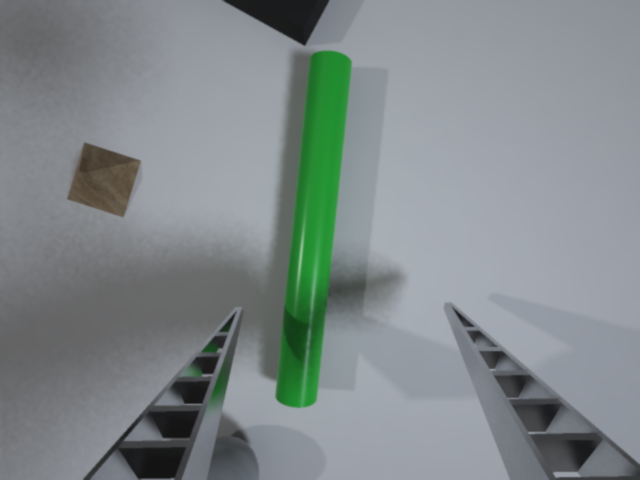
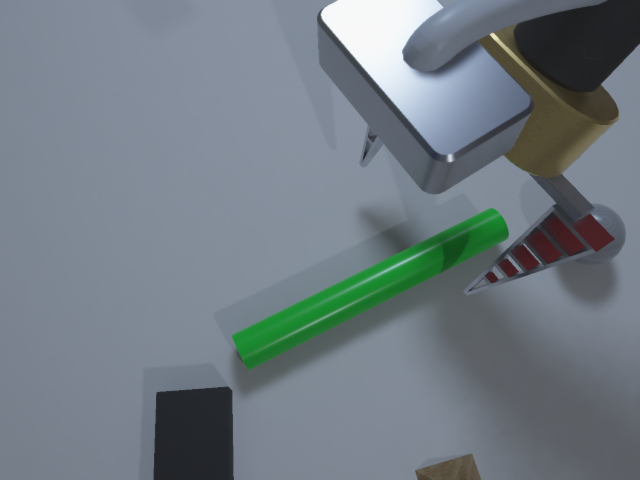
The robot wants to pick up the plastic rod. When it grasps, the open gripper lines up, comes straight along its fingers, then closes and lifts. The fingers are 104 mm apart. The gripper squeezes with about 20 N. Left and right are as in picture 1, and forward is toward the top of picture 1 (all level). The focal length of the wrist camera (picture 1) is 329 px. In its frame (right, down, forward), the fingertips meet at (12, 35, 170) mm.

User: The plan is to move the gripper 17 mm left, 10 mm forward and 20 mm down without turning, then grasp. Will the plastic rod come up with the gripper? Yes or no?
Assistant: Yes

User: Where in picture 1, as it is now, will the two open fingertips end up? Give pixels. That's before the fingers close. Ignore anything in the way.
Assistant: (221, 284) and (401, 280)

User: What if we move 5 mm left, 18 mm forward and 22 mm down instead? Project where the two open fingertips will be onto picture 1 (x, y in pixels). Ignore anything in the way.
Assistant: (243, 269) and (422, 265)

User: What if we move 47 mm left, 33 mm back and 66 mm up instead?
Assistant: (48, 459) and (371, 453)
